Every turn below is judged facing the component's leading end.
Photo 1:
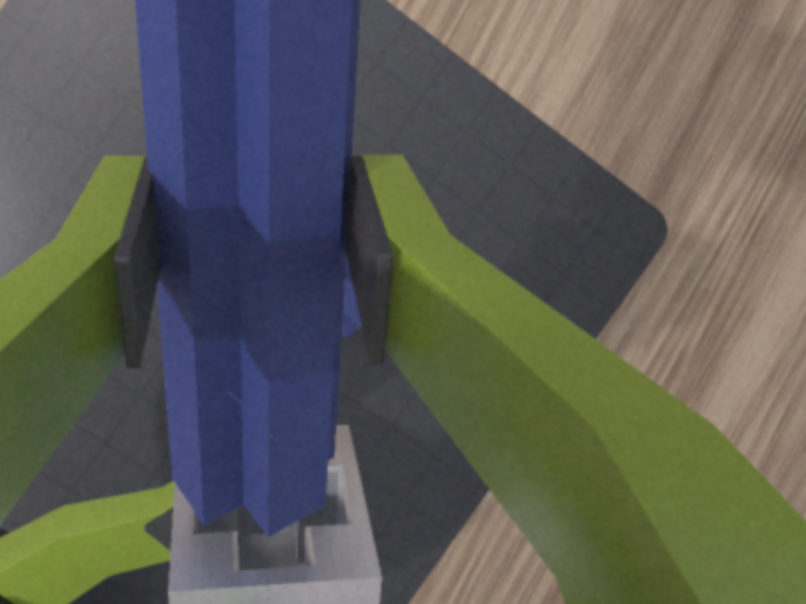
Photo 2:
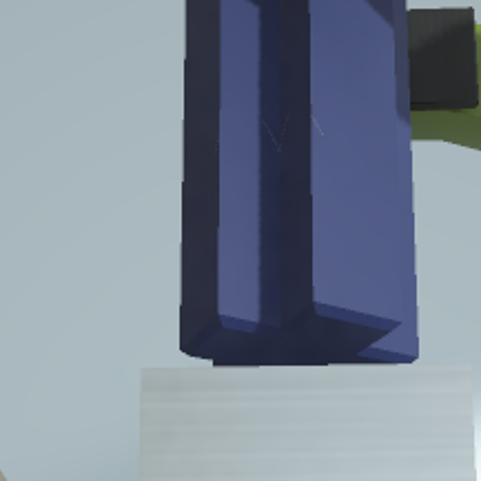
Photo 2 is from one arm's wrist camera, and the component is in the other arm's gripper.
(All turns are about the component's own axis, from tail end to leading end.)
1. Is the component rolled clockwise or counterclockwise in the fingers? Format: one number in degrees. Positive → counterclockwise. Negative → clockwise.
-31.5

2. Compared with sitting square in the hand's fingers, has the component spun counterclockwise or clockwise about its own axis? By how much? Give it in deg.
clockwise, 31.5°
